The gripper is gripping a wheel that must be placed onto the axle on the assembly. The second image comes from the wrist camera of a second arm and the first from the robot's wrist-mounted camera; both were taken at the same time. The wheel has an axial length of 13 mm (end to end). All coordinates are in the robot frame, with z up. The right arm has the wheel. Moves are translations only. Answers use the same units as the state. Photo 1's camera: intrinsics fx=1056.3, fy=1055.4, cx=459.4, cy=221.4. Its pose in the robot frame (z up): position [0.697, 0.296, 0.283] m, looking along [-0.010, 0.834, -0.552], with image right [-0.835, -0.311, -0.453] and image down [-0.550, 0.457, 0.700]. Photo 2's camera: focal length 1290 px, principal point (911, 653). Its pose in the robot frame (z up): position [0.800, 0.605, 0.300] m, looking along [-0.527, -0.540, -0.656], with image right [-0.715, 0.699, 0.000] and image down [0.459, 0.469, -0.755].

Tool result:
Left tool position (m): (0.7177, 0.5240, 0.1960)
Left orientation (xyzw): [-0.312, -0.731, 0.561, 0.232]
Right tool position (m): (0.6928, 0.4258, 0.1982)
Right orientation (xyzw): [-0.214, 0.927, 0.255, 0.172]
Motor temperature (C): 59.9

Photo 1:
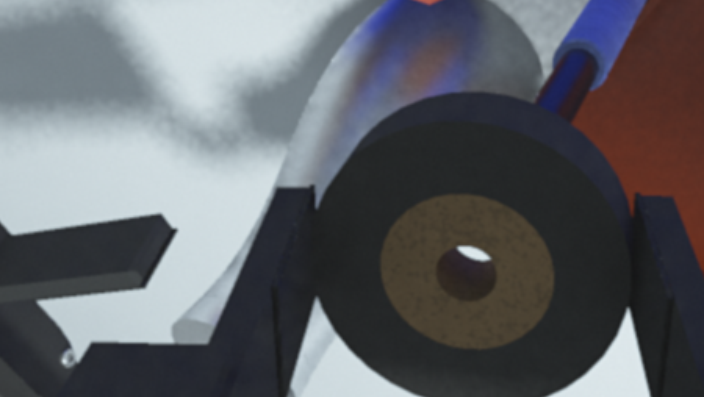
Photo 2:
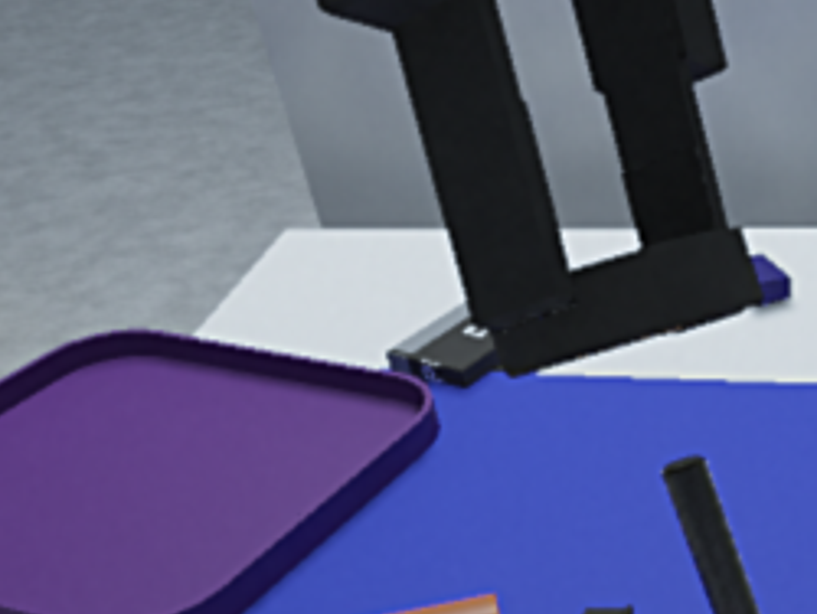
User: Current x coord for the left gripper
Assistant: 0.7177
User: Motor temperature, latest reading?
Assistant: 59.9 C
